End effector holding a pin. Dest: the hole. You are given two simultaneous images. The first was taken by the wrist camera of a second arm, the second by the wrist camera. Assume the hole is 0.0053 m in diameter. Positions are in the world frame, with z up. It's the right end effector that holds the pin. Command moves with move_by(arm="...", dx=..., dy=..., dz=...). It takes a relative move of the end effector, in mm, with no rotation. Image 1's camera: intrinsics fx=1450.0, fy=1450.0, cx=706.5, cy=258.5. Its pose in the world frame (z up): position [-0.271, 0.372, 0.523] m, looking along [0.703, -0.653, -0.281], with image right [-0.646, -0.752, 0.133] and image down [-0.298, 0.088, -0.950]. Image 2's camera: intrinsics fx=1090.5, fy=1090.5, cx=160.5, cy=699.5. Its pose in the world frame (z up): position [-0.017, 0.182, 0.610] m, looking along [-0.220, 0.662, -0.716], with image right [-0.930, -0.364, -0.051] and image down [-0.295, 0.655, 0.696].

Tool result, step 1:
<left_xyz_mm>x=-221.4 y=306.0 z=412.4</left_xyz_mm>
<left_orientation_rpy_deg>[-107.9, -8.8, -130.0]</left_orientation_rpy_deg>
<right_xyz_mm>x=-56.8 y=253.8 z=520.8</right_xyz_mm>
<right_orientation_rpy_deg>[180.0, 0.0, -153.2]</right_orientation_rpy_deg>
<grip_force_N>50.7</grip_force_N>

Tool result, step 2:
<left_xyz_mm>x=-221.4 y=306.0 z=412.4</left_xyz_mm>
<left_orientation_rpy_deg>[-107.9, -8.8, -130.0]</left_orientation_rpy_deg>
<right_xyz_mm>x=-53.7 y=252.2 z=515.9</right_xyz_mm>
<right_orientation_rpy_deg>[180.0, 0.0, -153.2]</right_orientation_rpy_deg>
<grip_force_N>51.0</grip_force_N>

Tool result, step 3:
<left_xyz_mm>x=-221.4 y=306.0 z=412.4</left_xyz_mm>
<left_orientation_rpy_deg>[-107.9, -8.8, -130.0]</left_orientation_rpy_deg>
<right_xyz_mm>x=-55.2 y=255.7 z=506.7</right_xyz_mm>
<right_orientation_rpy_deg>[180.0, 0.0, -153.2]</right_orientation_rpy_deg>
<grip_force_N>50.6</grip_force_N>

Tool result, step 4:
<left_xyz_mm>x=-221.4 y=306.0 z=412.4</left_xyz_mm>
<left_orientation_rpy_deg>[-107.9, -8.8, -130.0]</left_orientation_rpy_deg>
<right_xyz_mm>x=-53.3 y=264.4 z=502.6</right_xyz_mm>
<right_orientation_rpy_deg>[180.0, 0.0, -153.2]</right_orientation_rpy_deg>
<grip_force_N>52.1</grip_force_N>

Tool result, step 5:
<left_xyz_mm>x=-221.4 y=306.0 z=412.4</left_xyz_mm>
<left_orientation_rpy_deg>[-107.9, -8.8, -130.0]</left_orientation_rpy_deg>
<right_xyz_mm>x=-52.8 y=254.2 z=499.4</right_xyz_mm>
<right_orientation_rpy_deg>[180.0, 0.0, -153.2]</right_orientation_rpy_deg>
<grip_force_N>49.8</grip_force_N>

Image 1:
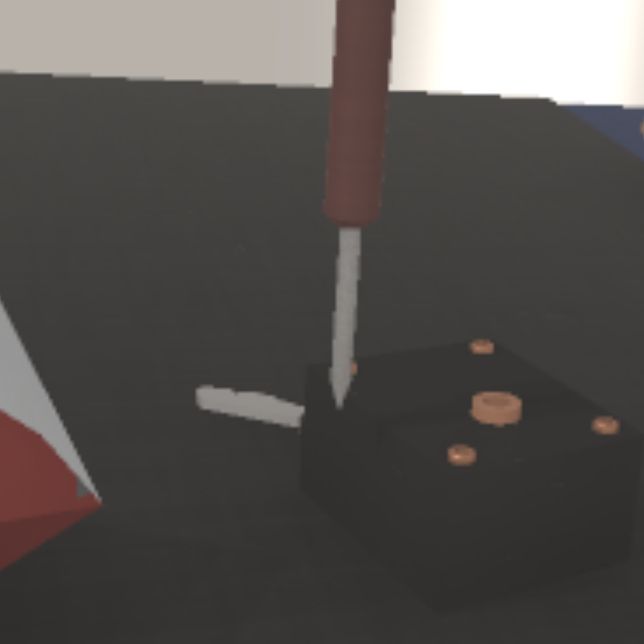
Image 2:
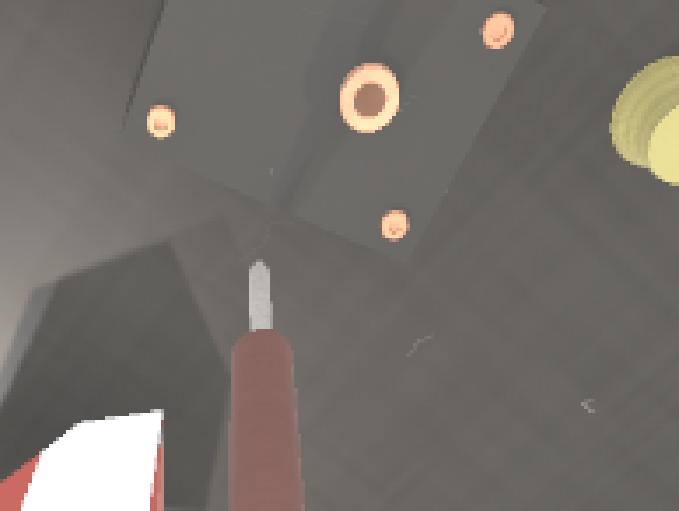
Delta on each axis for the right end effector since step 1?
x=4.0 y=0.4 z=-21.4
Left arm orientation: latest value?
[-107.9, -8.8, -130.0]
